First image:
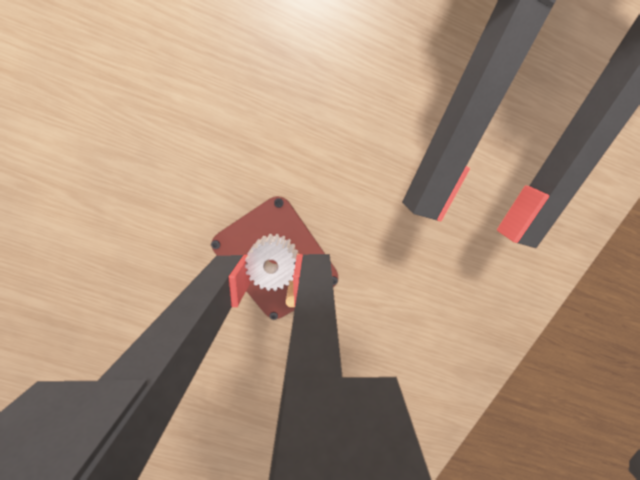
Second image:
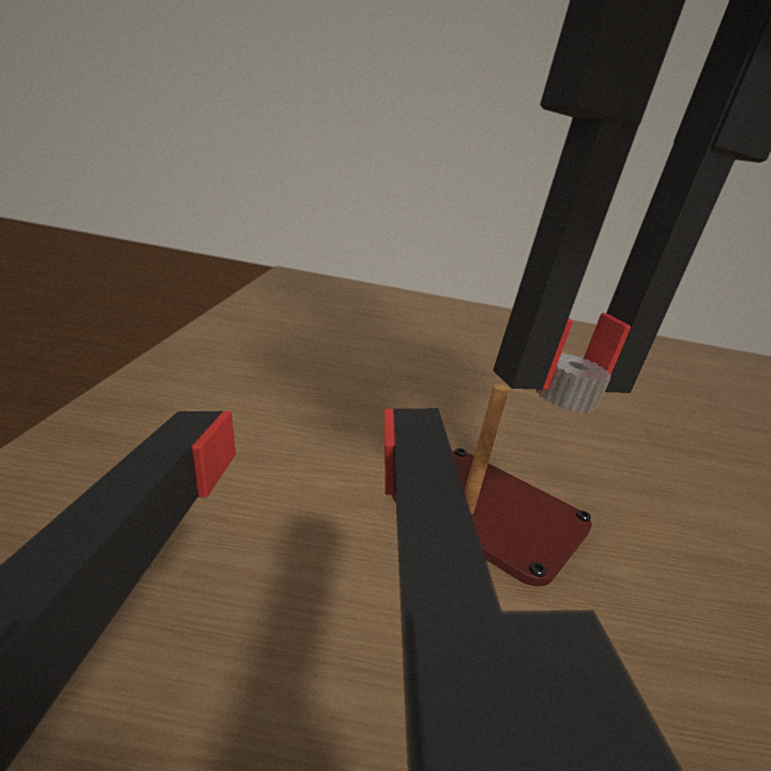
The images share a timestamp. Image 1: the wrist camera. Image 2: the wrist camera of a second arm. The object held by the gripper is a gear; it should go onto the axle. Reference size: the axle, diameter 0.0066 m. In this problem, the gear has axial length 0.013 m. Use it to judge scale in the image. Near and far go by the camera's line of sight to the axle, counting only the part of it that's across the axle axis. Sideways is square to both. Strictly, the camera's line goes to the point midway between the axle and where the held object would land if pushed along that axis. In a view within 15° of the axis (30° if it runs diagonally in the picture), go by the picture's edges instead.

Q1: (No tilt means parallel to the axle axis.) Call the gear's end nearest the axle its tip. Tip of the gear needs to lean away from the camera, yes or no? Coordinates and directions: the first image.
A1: No
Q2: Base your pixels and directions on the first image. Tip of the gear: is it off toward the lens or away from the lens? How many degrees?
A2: Away from the lens, 3°
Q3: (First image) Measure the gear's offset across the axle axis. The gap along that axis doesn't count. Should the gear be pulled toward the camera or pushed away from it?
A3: pushed
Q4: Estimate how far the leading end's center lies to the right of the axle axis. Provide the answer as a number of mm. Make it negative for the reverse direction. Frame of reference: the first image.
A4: -13.0
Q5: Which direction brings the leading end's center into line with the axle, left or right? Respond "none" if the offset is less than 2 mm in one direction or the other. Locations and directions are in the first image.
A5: Right
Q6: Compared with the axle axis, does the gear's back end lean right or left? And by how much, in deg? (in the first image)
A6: Left, 1 degree
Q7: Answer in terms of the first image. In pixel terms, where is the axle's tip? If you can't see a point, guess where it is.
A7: (292, 301)
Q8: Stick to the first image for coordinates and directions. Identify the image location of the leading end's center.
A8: (274, 257)
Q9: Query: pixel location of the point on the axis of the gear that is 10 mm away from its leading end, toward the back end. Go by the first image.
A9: (271, 264)
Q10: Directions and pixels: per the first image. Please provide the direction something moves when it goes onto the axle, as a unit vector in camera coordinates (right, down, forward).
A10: [-0.02, -0.33, 0.94]
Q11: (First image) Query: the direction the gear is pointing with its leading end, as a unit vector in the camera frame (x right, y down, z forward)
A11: [0.00, -0.28, 0.96]
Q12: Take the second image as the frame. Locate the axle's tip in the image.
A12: (501, 387)
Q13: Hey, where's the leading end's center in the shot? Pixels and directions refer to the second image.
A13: (565, 397)
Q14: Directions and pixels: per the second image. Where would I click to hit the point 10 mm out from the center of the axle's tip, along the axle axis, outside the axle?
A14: (507, 365)
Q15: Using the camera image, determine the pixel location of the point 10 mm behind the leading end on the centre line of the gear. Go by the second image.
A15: (575, 372)
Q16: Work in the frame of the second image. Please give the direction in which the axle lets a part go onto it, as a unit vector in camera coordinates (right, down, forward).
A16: [-0.17, 0.91, 0.38]
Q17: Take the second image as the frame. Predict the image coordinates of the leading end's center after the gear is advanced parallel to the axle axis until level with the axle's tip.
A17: (557, 422)
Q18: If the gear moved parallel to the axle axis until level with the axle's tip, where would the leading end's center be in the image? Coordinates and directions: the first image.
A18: (277, 249)
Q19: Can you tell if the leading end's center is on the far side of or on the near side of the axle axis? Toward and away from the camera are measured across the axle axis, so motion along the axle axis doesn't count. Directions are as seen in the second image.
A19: Near side
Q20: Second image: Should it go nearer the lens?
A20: No
